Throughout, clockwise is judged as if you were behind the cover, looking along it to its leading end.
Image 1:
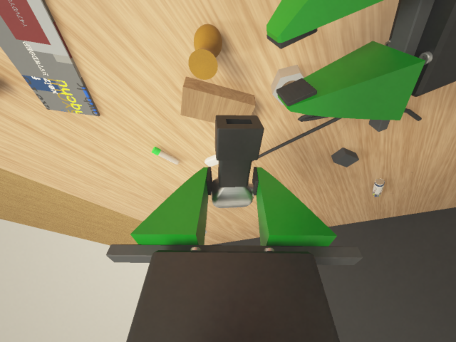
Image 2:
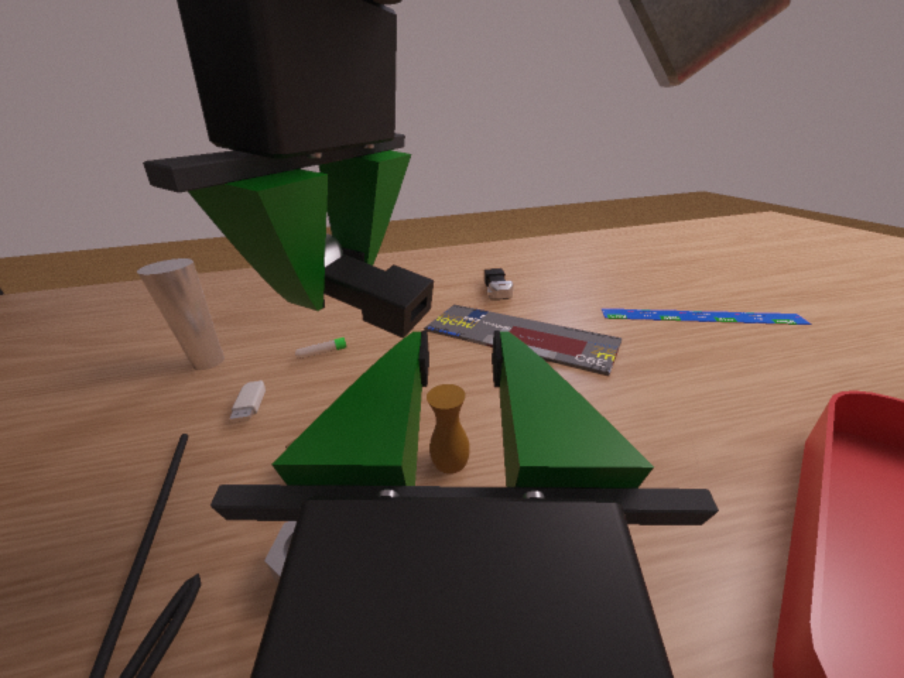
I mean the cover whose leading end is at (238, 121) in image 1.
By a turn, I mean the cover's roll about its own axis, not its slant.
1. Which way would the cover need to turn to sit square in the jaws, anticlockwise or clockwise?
Anticlockwise
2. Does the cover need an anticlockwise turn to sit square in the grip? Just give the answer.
Yes
